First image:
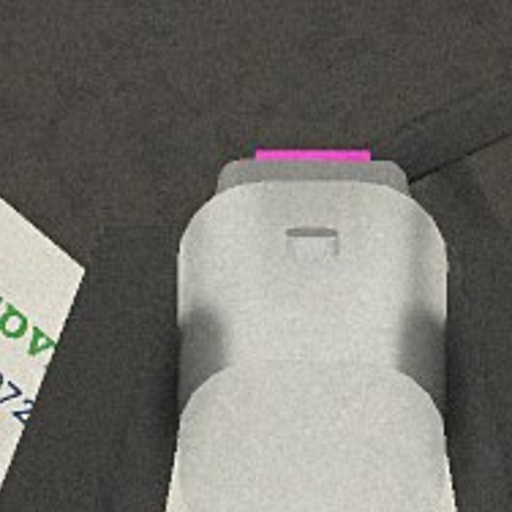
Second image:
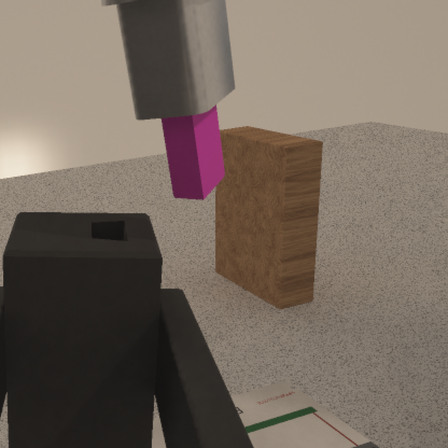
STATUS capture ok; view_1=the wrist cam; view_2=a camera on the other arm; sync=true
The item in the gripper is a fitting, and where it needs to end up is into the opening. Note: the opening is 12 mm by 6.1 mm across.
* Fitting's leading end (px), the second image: (198, 188)
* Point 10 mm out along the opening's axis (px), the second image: (110, 175)
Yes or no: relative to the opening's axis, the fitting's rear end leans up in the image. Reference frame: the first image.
No
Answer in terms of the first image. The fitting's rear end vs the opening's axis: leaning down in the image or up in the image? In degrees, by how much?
9 deg down
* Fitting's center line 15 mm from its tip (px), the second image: (186, 100)
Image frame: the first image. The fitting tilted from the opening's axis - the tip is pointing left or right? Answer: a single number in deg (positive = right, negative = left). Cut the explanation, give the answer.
-8
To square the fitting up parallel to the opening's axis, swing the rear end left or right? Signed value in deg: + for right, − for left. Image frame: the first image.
-8
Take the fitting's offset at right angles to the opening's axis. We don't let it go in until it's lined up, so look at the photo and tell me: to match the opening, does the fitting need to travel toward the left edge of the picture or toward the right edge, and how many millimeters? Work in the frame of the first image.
Toward the right edge, 5 mm
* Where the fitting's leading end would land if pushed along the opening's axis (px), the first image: (324, 166)
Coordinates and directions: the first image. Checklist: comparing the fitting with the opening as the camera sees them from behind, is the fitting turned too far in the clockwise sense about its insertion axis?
Yes
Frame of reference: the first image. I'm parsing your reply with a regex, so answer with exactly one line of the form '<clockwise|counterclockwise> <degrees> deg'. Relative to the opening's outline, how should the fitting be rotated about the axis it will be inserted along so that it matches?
counterclockwise 28 deg
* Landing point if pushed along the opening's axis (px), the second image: (195, 236)
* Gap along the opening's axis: 8 mm
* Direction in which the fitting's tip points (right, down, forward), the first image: [0.07, -0.29, 0.96]
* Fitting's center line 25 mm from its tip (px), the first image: (311, 257)
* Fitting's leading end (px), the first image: (312, 176)
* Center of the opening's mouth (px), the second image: (108, 230)
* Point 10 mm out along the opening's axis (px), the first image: (353, 320)
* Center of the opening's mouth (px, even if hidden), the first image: (364, 300)
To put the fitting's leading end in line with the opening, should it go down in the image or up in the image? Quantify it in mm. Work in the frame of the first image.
14 mm down
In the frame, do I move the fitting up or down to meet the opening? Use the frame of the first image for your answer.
down
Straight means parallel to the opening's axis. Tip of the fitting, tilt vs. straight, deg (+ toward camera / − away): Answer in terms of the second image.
-5°
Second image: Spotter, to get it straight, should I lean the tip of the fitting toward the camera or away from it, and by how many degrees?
Toward the camera, 5°
